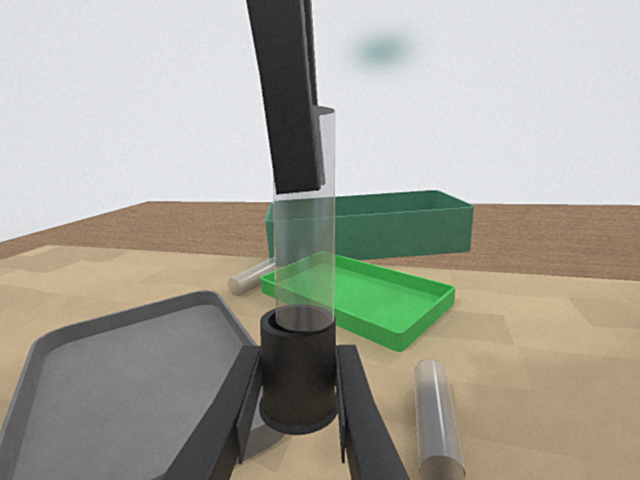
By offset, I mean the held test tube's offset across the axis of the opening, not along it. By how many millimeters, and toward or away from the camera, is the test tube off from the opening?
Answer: 2.2 mm toward the camera.
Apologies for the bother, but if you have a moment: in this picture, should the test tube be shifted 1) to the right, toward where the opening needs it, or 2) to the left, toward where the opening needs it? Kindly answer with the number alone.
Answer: 2
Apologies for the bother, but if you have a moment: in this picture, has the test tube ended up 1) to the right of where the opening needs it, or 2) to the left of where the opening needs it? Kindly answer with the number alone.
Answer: 1
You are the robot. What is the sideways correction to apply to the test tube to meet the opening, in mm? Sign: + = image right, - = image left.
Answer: -2.5 mm
